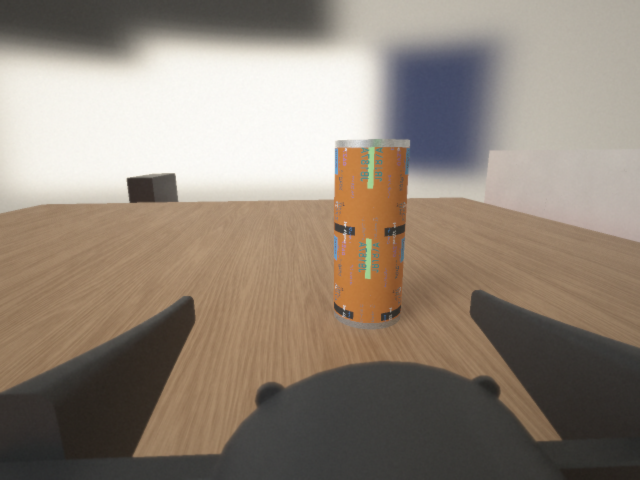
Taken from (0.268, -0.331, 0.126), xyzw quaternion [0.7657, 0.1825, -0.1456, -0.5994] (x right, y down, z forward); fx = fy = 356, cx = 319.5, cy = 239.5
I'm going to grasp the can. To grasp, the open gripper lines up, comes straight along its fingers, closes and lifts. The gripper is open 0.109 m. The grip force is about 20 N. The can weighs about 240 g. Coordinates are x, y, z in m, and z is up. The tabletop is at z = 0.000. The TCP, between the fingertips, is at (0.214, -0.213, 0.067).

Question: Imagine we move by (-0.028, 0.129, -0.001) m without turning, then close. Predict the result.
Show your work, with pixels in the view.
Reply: Open fingertips: (299, 236) and (444, 234)
Their height above the table: 0.066 m
Way in: clear.
The fingers overlap it by 0.021 m from their tips.
Width at the pads: 0.051 m
Once gripped, the pads press on it about 10° from head-on.
Weight: about 240 g
Center of mass: (369, 232)
The pads can hold that.
Answer: It's held firmly, and lifts cleanly.
